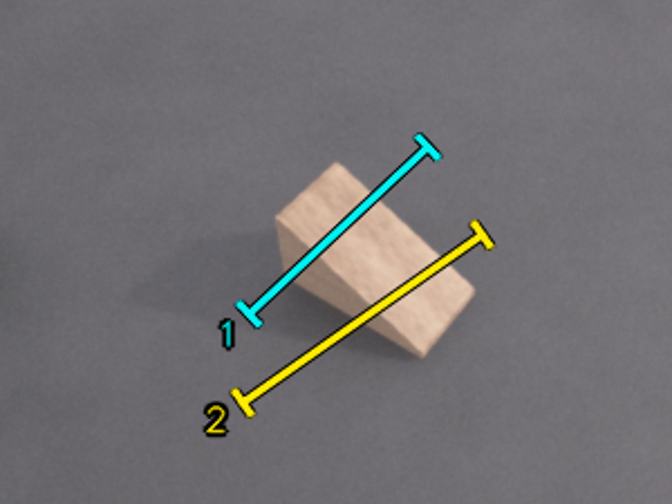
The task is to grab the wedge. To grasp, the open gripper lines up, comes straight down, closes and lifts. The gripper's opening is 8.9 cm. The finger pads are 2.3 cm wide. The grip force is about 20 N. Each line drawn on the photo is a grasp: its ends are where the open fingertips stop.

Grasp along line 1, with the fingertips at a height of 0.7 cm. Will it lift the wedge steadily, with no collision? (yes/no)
yes
